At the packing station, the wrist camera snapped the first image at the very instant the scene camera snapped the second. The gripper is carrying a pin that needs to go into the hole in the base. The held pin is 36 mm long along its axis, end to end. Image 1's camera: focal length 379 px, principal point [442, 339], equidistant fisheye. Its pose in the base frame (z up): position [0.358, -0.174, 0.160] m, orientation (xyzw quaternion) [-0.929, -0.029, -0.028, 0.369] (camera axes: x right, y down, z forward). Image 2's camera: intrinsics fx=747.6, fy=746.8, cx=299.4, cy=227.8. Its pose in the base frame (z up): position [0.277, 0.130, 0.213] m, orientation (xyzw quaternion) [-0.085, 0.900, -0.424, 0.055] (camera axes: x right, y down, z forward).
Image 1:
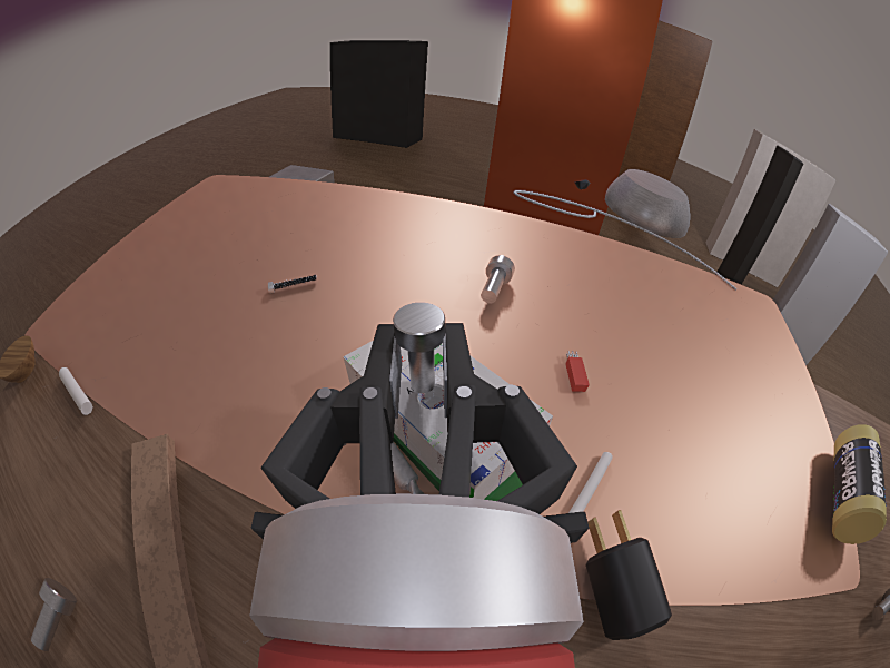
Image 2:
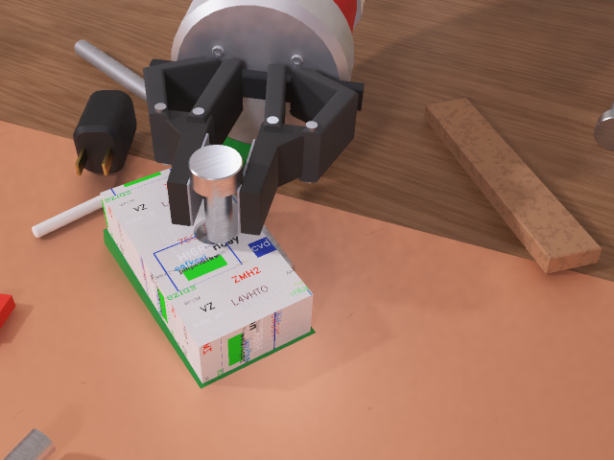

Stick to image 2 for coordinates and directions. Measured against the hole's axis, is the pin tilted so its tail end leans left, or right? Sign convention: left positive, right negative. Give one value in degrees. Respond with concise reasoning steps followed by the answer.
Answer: Tip at [220, 233]
30 mm back along its center line: [216, 174]
If it were straight, that would be at [216, 174]
The difference has a component of 0.2 px left
At about 2.84 px/mm, that's 0.2 / 2.84 = 0.1 mm
Its tail end leans asin(0.1 / 30) = 0° that way
Answer: 0
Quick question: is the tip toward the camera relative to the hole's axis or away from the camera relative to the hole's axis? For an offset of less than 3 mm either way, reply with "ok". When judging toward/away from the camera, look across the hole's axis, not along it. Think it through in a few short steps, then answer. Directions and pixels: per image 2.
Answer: Image 2: tip at [220, 233], hole at [212, 231]
Image 1: tip at [422, 384], hole at [432, 396]
Let g be the gap along the axis, d the offset away from image 2's camera, and s the offset to the right in image 2
s ≈ 2.8 mm
In image 2 it looks -1.3 mm out along the axis: 0.7 g + 0.71 d = -1.3
In image 1 it looks 5.3 mm out along the axis: 0.64 g - 0.75 d - 0.19 s = 5.3
Solving: g = 3.2 mm, d = -5.0 mm
Answer: toward
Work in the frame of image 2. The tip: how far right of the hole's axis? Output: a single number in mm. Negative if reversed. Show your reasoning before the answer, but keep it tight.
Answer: Tip at [220, 233], hole at [212, 231]
Gap along the axis ≈ 3.2 mm
Pushed straight in, it lands at [220, 239]
Its miss has a component of 7.3 px right
Scale that way ≈ 2.59 px/mm
Offset = 7.3 / 2.59 = 2.8 mm
Answer: +2.8
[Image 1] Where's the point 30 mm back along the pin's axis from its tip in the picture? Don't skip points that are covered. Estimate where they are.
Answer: [419, 330]
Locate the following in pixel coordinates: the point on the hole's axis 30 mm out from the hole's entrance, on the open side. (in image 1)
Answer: [430, 343]
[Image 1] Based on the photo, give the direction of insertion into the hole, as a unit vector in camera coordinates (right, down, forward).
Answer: [0.01, 0.75, 0.67]
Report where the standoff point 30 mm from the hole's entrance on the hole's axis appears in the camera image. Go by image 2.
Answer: [208, 172]
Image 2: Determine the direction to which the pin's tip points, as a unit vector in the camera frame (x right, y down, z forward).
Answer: [-0.03, 0.70, 0.71]
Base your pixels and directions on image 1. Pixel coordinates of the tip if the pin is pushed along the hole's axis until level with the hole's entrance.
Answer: [423, 389]
